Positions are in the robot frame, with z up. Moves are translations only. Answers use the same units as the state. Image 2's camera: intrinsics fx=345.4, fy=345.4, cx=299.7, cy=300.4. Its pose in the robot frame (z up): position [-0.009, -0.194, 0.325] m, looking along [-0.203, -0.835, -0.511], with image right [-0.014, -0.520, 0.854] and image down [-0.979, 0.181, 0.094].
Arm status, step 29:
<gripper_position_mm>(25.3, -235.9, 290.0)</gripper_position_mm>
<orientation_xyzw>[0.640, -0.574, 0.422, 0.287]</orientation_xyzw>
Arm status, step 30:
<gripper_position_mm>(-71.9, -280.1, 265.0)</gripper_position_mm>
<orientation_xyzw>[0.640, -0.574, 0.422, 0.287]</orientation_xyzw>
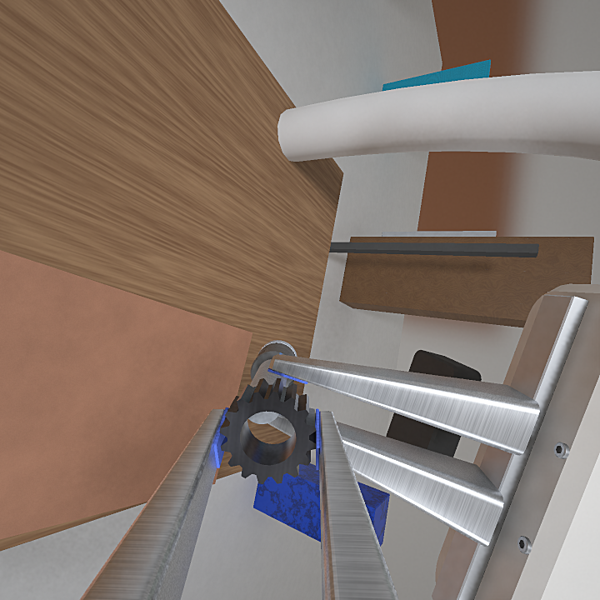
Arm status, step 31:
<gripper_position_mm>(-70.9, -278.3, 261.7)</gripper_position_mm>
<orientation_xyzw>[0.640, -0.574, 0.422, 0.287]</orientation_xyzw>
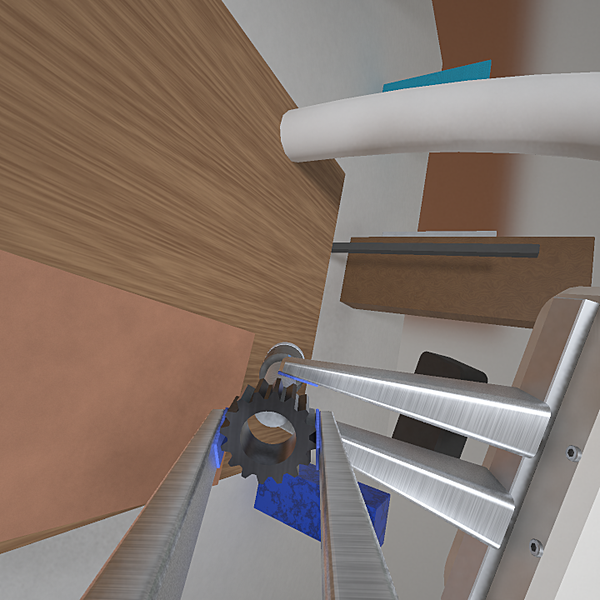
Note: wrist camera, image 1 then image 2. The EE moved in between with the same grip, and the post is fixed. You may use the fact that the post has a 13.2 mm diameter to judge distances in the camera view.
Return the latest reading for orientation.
[0.640, -0.574, 0.422, 0.287]
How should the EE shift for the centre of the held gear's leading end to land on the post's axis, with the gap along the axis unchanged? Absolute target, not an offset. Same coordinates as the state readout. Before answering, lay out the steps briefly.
Now at (-70.9, -278.3, 261.7)
Move by (3.8, -0.6, -0.1)
x: -70.9 + 3.8 = -67.1
y: -278.3 - 0.6 = -278.9
z: 261.7 - 0.1 = 261.6
Answer: (-67.1, -278.9, 261.6)
